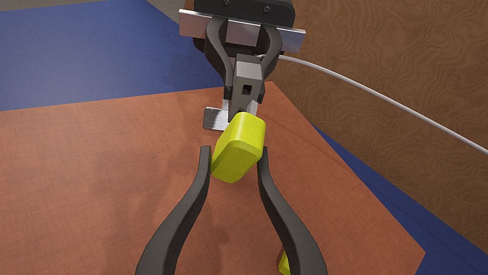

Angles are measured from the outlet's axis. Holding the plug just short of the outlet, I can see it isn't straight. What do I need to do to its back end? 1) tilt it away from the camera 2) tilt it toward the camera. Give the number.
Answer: 1

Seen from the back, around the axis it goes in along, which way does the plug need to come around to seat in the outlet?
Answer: Counterclockwise

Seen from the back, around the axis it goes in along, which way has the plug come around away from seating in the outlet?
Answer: Clockwise

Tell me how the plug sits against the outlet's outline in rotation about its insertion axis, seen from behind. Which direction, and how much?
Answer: Clockwise, 17 degrees

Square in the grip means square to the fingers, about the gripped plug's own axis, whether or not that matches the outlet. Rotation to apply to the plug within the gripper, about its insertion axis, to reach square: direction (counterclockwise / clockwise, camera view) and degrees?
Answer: counterclockwise, 26°

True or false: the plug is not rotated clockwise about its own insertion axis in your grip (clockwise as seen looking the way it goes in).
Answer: False

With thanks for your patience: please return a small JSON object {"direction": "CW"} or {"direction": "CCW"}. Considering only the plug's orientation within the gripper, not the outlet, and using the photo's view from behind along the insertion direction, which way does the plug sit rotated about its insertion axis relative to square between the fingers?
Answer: {"direction": "CW"}

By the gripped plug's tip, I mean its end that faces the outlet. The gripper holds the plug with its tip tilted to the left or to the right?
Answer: The tip is tilted to the right.

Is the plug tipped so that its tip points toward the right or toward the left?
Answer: Its tip points toward the right.
